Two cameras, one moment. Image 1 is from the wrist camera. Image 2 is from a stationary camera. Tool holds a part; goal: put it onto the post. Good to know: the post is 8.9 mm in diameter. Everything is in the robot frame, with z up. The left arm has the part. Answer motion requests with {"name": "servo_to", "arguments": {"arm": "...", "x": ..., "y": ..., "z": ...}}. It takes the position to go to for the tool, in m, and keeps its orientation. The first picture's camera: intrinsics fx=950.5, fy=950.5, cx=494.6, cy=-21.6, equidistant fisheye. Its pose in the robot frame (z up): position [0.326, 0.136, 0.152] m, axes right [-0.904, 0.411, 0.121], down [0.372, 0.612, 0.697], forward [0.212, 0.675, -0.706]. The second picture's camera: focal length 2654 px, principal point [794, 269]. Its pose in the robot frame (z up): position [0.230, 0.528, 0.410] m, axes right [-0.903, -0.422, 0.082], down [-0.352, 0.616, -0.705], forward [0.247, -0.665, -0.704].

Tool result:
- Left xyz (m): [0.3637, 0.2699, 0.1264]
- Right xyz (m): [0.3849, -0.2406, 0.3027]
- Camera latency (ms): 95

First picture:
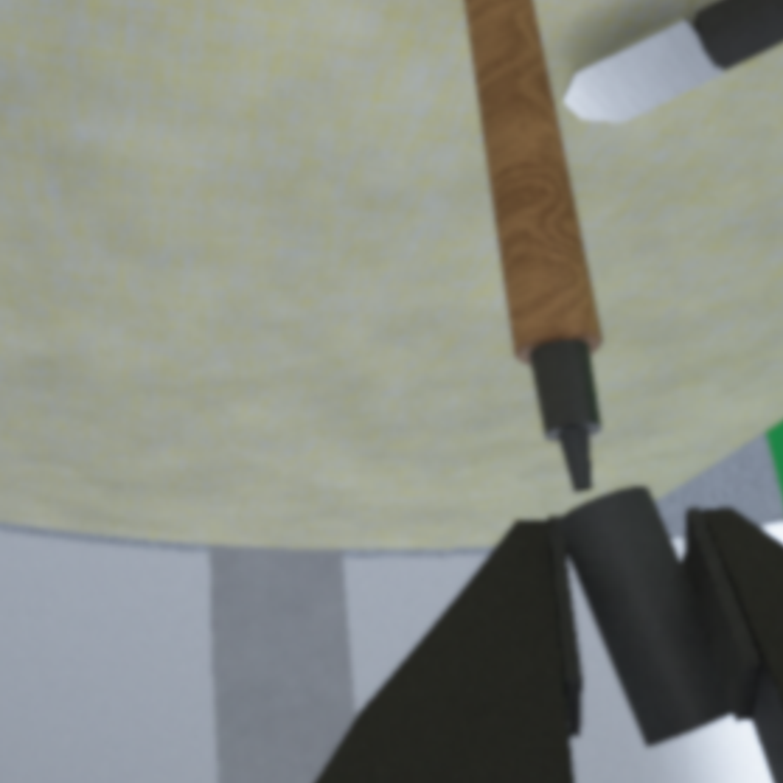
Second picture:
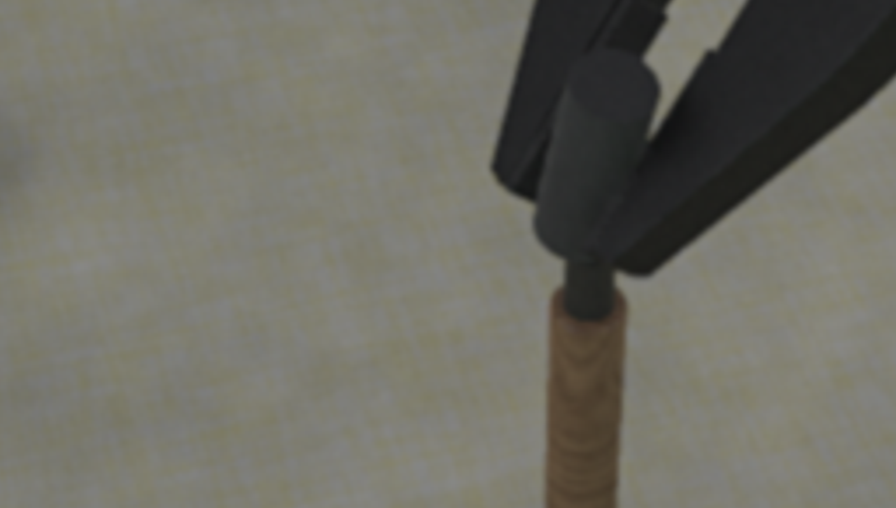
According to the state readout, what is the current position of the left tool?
[0.3637, 0.2699, 0.1264]
